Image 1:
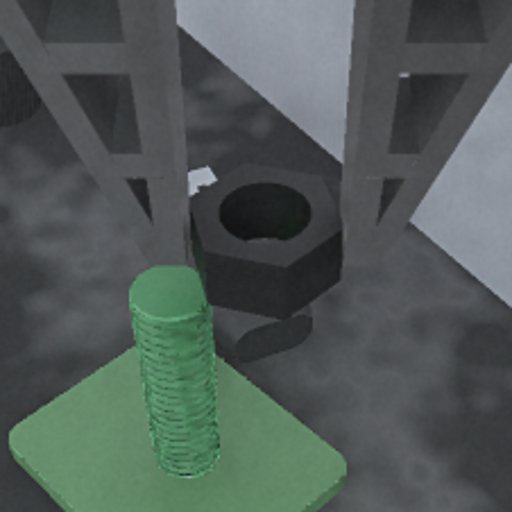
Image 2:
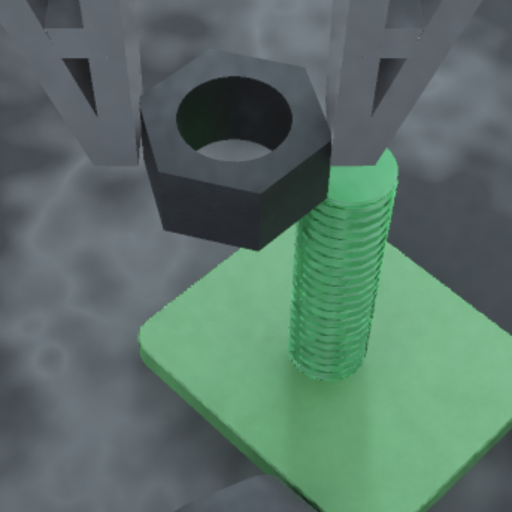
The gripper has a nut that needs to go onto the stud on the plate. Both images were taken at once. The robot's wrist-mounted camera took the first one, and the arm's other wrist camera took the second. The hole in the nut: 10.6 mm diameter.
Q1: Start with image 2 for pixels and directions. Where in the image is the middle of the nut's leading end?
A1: [234, 180]

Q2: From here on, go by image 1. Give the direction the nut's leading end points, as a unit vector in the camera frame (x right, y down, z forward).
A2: [0.00, 0.61, 0.79]

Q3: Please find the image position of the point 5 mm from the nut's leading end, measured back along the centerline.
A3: [265, 236]

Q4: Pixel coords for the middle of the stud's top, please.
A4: [169, 290]

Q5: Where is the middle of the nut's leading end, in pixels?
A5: [265, 267]

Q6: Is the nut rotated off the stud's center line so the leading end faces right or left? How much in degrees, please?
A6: 0 degrees

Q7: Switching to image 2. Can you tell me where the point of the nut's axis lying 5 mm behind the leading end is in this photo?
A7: [234, 144]

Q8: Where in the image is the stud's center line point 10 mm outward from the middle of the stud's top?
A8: [358, 93]

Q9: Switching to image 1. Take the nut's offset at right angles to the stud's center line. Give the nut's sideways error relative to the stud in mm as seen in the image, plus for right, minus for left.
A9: +11.6 mm

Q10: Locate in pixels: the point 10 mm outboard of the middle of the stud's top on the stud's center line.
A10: [161, 225]

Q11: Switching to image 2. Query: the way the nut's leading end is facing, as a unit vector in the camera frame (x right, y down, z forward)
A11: [0.00, 0.54, 0.84]

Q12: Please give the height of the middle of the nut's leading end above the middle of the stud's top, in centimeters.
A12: 0.11 cm

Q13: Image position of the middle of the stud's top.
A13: [349, 167]

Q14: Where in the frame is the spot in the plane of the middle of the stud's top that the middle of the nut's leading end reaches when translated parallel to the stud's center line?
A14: [234, 187]

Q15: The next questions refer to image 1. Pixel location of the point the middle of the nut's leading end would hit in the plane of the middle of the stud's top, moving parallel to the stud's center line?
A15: [265, 274]
